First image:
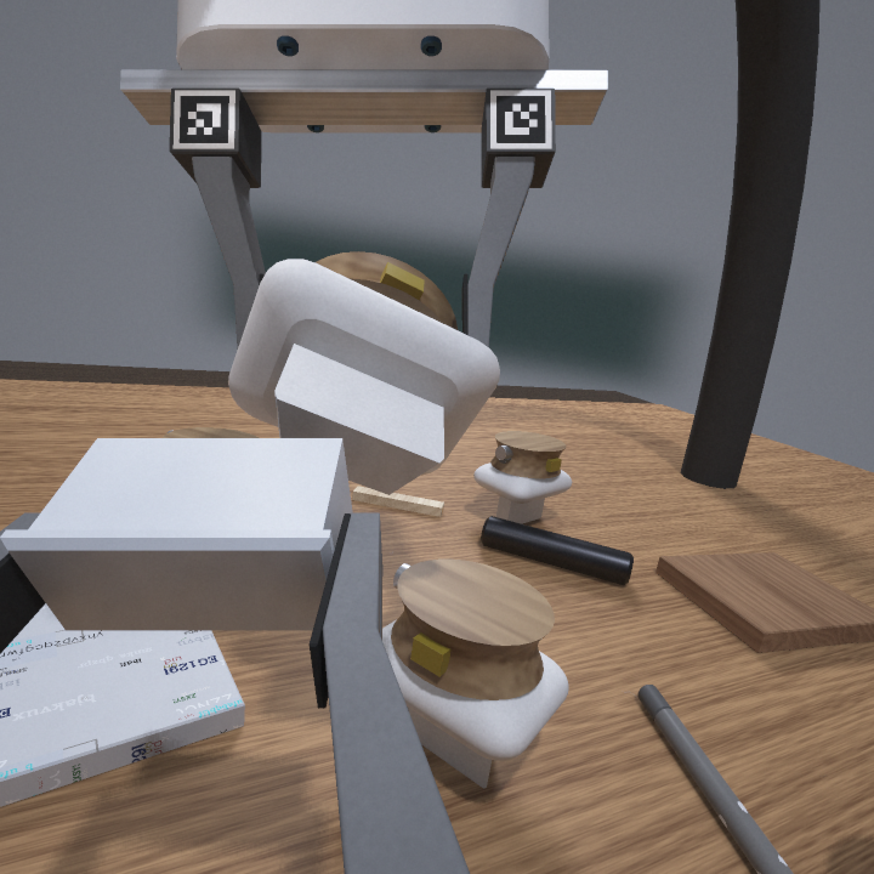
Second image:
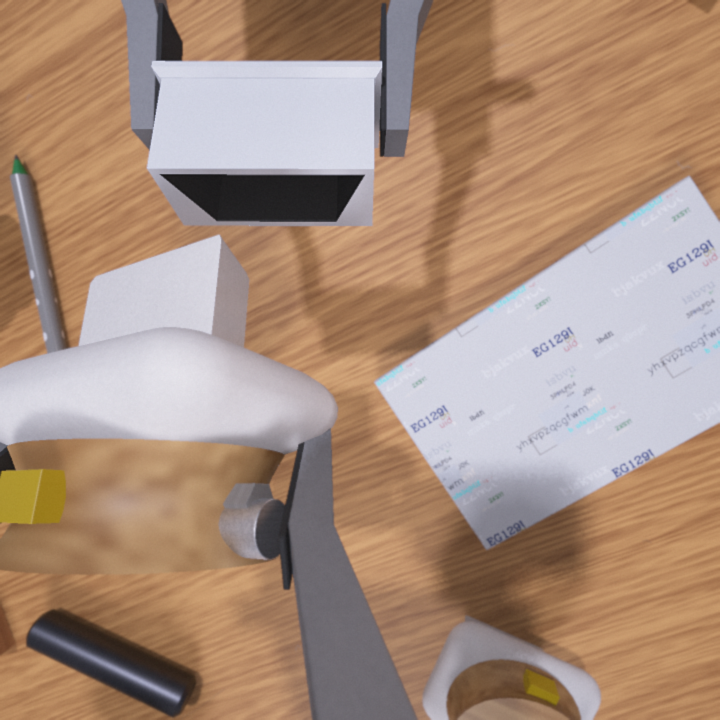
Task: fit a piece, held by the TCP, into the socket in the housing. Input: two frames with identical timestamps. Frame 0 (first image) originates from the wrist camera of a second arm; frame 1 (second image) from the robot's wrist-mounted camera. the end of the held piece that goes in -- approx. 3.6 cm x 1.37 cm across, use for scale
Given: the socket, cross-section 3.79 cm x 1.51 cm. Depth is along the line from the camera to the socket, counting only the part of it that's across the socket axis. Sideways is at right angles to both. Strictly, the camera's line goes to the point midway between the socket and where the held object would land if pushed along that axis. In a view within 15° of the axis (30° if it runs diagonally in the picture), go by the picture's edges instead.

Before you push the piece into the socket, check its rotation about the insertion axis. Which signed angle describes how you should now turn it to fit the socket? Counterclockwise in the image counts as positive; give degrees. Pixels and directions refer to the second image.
-28°
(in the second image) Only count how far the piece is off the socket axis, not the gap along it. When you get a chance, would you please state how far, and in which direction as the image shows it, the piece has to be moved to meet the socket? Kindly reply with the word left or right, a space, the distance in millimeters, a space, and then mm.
right 15.7 mm
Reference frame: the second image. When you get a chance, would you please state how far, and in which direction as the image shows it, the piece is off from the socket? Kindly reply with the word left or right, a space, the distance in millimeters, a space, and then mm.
left 15.7 mm
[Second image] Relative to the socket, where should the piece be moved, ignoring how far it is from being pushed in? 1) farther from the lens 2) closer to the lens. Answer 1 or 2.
2
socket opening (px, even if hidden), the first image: (232, 478)
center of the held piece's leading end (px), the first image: (349, 455)
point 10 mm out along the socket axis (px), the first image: (247, 442)
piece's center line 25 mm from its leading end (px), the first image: (362, 386)
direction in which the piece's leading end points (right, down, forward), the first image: [0.00, 0.63, -0.78]
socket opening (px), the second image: (270, 199)
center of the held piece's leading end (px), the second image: (179, 271)
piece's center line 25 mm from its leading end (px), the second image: (164, 392)
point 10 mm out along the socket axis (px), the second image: (266, 244)
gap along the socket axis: 13.0 mm
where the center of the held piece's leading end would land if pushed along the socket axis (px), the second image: (187, 216)
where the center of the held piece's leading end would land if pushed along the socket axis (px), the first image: (340, 500)
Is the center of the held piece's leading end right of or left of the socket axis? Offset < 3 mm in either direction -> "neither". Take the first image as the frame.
right
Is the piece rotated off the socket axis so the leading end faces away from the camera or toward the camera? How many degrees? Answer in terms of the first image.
0°
